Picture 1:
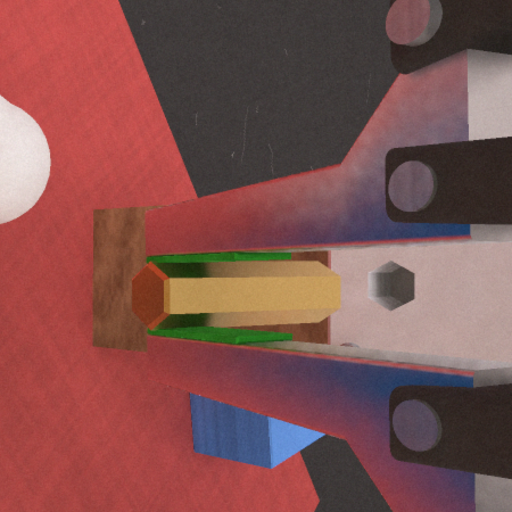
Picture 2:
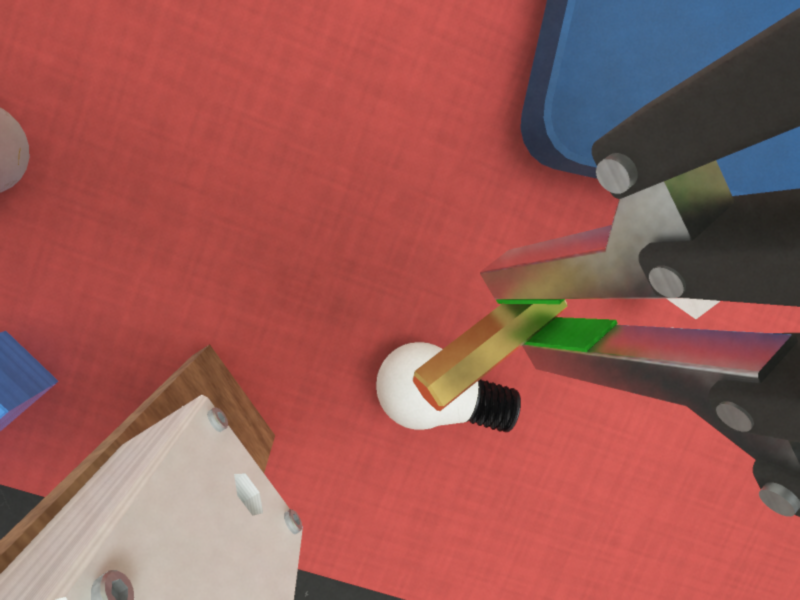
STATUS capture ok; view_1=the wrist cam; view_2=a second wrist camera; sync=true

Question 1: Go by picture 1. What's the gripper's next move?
Tilt the held object's back end 16° toward the camera, pivoting on its tip. Move the held object 4.8 mm away from the camera. Then guide it straight in.
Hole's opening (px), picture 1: [390, 285]
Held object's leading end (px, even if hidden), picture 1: [321, 291]
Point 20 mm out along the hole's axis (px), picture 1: [348, 288]
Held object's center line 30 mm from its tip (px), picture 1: [172, 295]
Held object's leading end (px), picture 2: [425, 393]
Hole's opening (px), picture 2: [248, 493]
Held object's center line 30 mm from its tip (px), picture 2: [535, 306]
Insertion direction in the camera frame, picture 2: [-0.85, 0.53, 0.00]
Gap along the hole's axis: 41.3 mm
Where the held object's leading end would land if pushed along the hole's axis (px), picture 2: [244, 506]
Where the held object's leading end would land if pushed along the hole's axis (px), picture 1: [416, 286]
